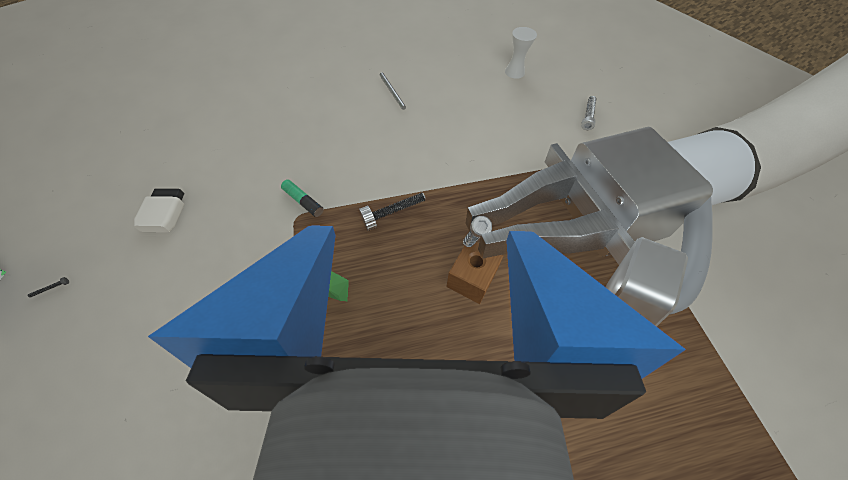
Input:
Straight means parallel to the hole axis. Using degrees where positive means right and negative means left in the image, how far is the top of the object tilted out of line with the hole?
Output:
8.3°
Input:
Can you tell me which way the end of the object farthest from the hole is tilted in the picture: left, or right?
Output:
Right
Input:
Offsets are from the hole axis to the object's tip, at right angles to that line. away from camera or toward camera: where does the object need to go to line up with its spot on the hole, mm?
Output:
toward camera, 11 mm
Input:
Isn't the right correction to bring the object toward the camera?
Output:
Yes
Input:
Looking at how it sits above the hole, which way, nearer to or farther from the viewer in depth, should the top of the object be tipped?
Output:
Away from the viewer
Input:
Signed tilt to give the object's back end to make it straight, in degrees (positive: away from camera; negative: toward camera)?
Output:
+13.8°
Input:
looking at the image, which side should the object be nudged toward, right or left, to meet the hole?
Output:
right
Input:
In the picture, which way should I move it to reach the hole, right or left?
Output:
right
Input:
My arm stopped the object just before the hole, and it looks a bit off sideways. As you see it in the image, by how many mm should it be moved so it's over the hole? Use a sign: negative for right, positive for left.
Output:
-9 mm
